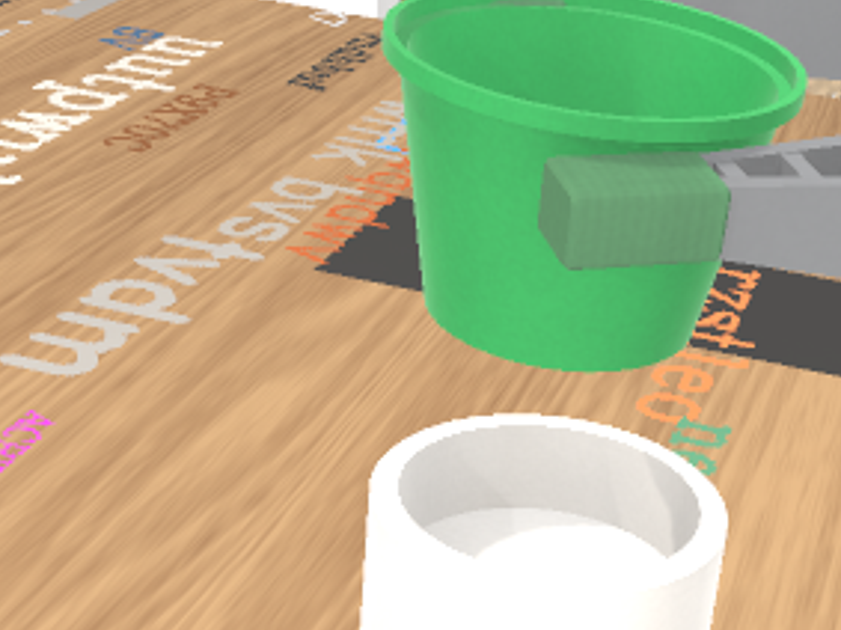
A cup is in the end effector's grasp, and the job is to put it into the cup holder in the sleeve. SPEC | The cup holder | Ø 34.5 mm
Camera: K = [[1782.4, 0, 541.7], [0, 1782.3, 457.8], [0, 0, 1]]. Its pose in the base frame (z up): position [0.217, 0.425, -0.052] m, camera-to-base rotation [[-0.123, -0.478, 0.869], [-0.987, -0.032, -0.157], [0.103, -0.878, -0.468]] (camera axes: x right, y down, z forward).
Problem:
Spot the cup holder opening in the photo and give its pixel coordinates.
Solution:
(549, 495)

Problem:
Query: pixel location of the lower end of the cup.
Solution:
(559, 308)

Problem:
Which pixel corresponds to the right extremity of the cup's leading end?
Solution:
(692, 326)

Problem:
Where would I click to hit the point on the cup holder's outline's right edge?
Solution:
(700, 513)

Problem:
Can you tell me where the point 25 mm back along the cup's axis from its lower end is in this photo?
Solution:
(590, 86)

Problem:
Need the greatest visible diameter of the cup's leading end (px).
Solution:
270 px

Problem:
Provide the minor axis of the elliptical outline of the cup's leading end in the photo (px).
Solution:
115 px

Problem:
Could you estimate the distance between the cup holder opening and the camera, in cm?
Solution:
20.2 cm

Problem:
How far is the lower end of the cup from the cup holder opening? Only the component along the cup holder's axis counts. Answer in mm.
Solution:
22 mm

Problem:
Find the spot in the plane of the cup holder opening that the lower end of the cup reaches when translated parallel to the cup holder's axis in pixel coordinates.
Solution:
(538, 485)

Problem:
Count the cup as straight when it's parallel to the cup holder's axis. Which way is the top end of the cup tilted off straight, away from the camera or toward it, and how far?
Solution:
Toward the camera, 2 degrees

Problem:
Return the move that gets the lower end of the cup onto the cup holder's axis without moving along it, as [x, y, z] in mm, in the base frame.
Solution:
[-2.3, -1.0, 0.0]

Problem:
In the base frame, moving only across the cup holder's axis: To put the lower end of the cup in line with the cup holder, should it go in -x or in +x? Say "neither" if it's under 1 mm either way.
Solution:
-x

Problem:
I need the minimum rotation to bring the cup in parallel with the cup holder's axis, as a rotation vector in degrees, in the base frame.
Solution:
[-1, 2, 0]

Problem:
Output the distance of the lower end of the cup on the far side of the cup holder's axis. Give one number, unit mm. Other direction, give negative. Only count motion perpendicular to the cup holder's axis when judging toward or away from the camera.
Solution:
2

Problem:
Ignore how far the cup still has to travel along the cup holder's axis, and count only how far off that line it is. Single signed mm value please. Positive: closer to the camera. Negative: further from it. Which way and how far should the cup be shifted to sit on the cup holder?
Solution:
2

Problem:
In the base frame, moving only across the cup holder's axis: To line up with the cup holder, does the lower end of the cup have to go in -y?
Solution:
Yes

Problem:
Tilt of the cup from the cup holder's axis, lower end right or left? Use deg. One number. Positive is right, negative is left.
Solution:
-1
